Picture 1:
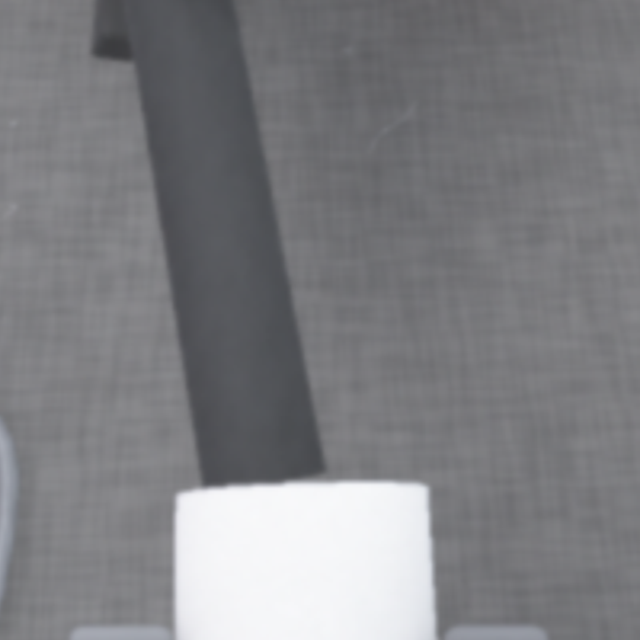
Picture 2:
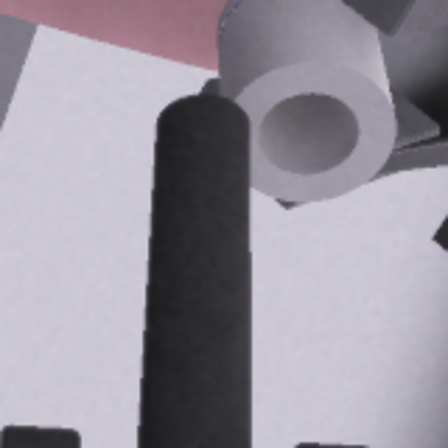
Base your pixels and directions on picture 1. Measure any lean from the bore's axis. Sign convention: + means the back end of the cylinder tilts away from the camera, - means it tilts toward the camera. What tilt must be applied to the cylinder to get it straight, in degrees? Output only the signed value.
+1.9
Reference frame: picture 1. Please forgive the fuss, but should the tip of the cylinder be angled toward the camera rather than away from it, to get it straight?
Yes
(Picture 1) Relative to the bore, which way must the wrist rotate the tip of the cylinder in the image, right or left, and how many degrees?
Left, 10.1 degrees
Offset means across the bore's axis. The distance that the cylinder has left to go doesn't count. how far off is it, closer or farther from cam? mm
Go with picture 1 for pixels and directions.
farther, 12 mm
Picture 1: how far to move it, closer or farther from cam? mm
closer, 12 mm
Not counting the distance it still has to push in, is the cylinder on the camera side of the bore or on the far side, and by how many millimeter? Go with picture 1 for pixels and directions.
On the far side, 12 mm.
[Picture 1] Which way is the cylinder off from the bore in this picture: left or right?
left
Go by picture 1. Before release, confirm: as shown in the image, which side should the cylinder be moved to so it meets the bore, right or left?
Right
